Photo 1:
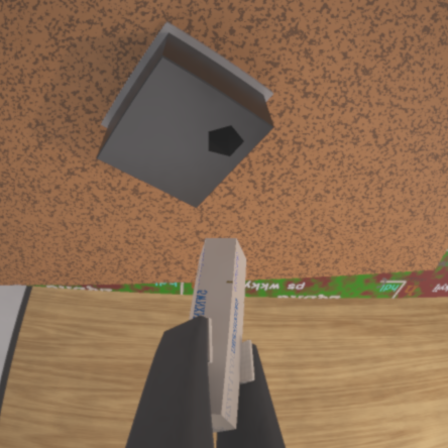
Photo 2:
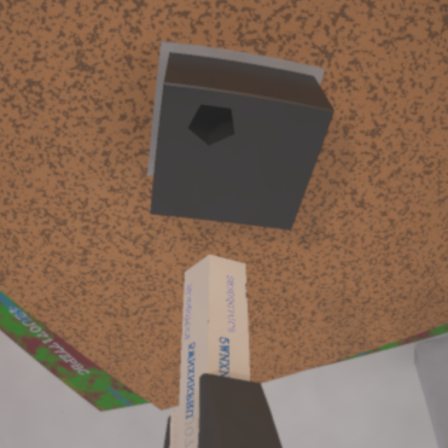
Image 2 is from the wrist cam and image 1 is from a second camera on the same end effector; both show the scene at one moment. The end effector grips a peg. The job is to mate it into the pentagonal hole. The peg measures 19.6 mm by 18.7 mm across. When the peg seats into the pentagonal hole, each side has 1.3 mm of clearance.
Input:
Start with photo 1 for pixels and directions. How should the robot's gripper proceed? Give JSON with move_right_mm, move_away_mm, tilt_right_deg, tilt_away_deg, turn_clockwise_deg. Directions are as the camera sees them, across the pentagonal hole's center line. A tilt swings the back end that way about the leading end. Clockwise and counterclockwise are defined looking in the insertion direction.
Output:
{"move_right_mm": 5.1, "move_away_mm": 4.2, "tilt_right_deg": 6, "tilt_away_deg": 6, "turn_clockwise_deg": -13}

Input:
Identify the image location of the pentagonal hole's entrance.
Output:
[224, 141]

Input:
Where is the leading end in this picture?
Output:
[222, 253]

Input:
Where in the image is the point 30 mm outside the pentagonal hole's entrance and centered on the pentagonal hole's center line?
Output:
[227, 171]

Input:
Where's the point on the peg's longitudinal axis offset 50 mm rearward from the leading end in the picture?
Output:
[209, 360]

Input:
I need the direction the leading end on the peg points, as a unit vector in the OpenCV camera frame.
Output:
[0.11, -0.69, 0.72]

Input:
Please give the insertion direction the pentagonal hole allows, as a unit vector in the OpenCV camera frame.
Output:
[-0.02, -0.75, 0.66]

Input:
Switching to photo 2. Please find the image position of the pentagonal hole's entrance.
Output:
[212, 124]

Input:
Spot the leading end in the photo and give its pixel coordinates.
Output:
[217, 273]

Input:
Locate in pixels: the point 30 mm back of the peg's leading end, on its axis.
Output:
[217, 359]

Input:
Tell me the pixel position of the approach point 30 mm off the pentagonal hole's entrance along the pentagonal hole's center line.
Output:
[214, 157]

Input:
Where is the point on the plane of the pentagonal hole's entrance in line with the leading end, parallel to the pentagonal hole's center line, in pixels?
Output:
[210, 136]

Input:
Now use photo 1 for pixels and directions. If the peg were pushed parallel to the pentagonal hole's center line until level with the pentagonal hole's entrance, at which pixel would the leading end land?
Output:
[215, 136]

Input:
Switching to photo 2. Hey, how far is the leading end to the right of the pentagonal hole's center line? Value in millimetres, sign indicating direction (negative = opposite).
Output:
-1

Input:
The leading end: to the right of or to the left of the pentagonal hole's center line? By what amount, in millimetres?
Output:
left, 1 mm
